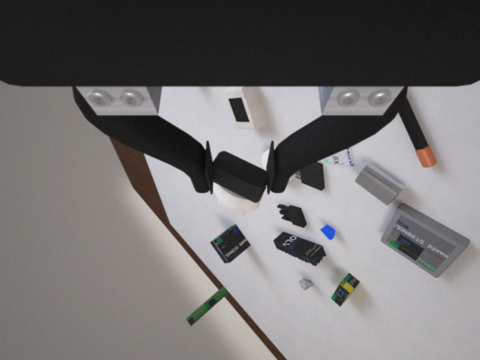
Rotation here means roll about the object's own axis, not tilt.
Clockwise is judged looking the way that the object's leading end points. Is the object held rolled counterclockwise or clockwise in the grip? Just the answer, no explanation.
Clockwise
